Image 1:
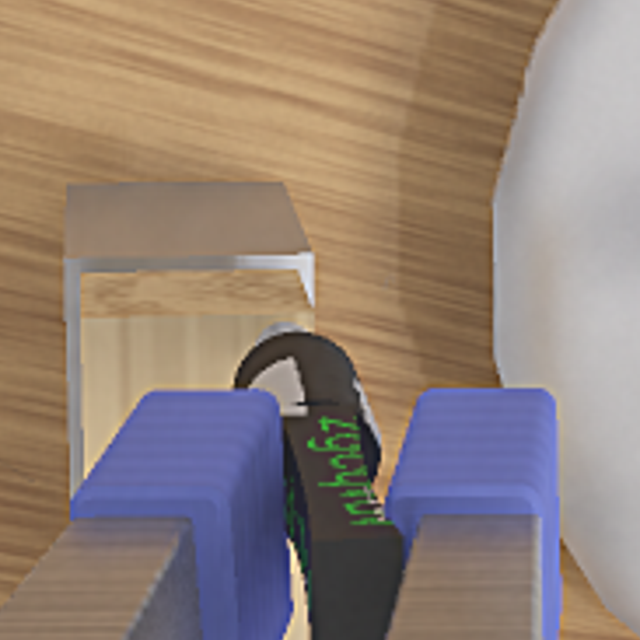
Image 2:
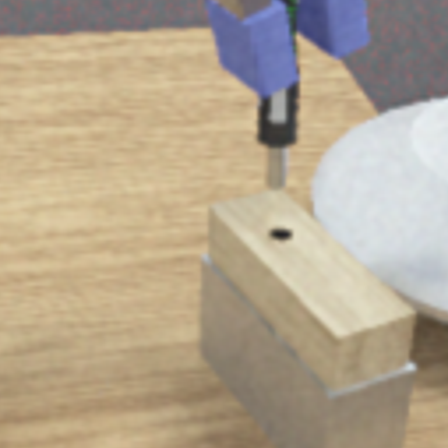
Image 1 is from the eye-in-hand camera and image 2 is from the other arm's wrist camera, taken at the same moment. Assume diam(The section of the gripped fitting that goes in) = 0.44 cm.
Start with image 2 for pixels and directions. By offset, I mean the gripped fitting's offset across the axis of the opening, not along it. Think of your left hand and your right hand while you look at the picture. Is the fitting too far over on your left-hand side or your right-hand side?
It's too far over on the left-hand side.
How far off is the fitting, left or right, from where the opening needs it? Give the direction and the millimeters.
1.7 mm left
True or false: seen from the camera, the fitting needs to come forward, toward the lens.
True
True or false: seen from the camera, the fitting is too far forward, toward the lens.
False
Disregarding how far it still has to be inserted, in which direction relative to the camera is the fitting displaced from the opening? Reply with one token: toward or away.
away
